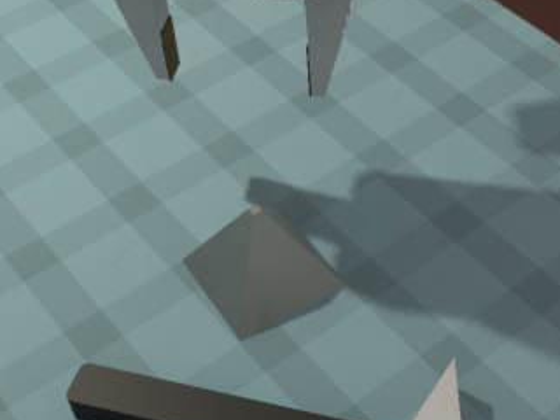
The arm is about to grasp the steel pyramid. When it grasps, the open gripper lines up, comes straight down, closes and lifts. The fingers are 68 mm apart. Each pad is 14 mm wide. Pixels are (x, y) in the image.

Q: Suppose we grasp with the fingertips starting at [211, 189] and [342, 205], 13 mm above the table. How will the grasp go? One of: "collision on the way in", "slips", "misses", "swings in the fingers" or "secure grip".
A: misses
